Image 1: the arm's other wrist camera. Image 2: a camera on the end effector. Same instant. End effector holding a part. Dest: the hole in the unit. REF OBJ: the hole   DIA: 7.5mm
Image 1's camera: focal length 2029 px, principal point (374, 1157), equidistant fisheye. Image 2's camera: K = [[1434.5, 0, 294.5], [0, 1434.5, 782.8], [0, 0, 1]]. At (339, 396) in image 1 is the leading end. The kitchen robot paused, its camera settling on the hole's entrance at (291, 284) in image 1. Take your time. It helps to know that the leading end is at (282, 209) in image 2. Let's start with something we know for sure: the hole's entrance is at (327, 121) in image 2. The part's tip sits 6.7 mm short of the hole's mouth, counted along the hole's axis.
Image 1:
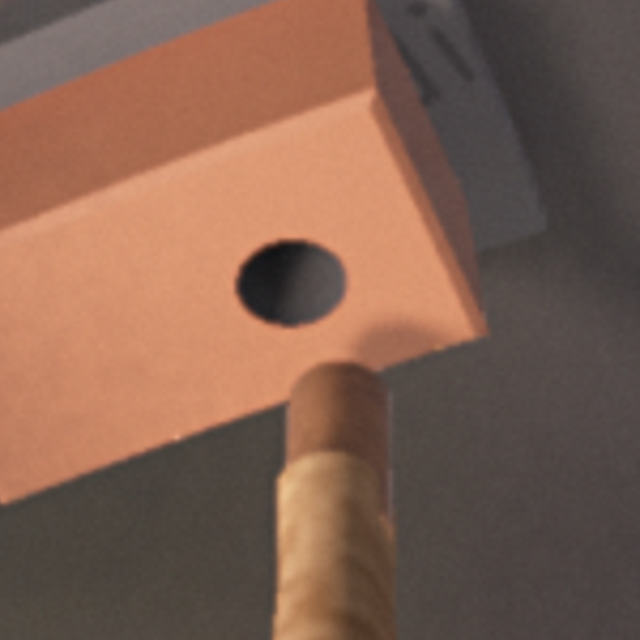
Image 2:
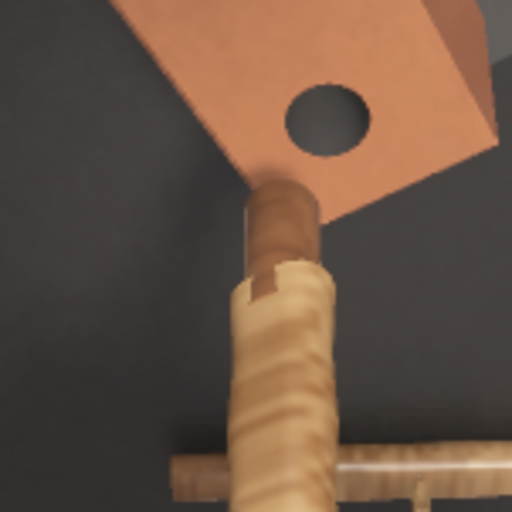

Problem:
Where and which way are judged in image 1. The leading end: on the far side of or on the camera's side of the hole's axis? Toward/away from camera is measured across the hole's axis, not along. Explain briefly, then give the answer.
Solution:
Image 1: leading end at (339, 396), hole at (291, 284)
Image 2: leading end at (282, 209), hole at (327, 121)
Let g be the gap along the axis, d the offset away from image 1's camera, and s the offset to the right in image 1
s ≈ 2.6 mm
In image 1 it looks 7.7 mm out along the axis: 0.59 g + 0.81 d - 0.01 s = 7.7
In image 2 it looks -4.2 mm across the axis (right is positive): -0.99 d + 0.13 s = -4.2
Solving: g = 6.8 mm, d = 4.6 mm
Answer: Far side
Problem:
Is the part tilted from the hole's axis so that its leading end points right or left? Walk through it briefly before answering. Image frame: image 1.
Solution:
Leading end at (339, 396)
10 mm back along its center line: (338, 497)
If it were straight, that would be at (348, 496)
The difference has a component of 9.5 px left
At about 16.22 px/mm, that's 9.5 / 16.22 = 0.6 mm
Its tail end leans asin(0.6 / 10) = 3° that way, so its leading end points right
Answer: Right
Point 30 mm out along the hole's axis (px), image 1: (310, 595)
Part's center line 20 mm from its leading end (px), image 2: (282, 379)
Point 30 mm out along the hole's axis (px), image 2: (338, 390)
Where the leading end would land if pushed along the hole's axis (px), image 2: (281, 154)
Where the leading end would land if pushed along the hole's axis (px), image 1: (334, 335)
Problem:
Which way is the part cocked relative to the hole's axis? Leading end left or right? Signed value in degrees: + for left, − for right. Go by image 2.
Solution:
-1
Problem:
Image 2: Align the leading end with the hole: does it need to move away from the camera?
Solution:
No
